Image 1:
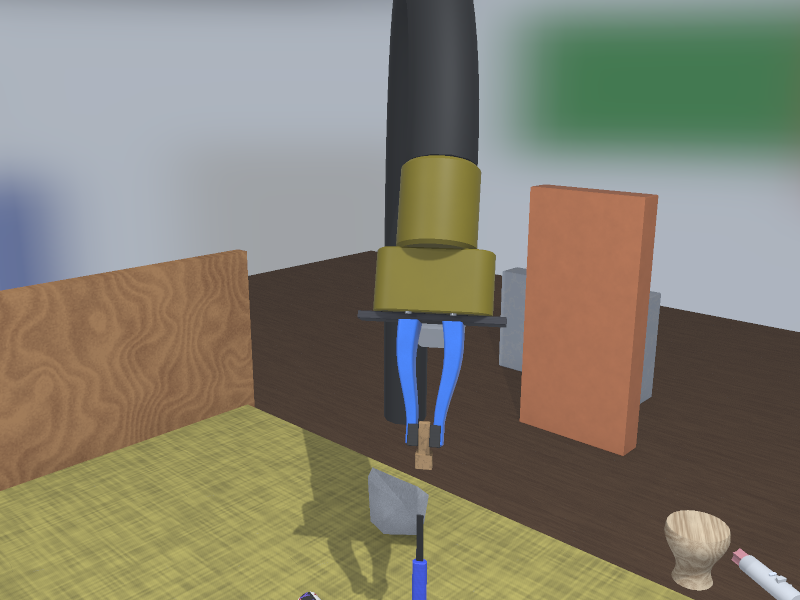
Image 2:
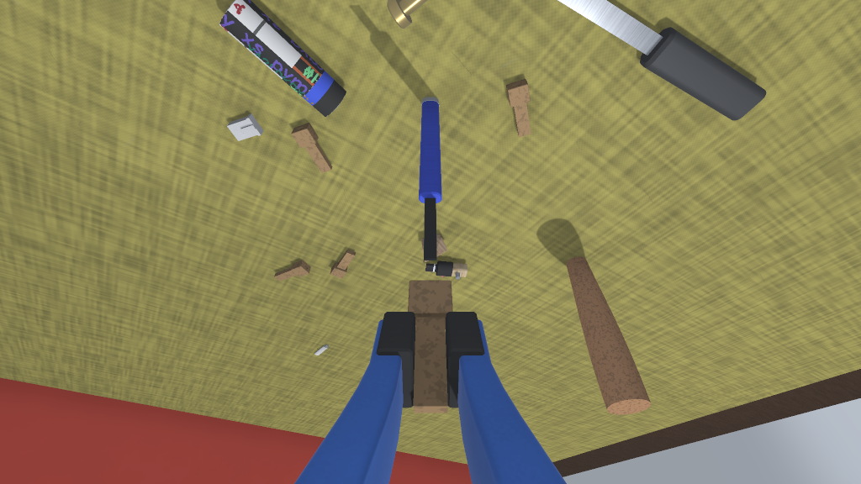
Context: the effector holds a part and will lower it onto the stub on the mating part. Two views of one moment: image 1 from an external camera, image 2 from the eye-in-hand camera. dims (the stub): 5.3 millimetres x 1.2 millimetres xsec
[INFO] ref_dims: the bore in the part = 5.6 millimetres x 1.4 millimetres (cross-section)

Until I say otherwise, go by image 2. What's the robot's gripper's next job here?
Move the part 19.6 mm to the far side. Then slide it straight on.
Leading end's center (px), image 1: x=424, y=467
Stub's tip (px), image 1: x=420, y=514
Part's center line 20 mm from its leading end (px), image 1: x=424, y=442
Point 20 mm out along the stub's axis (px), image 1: x=420, y=490
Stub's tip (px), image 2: x=430, y=260
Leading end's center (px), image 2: x=430, y=288
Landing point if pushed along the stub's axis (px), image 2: x=430, y=224
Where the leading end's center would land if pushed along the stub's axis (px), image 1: x=423, y=501
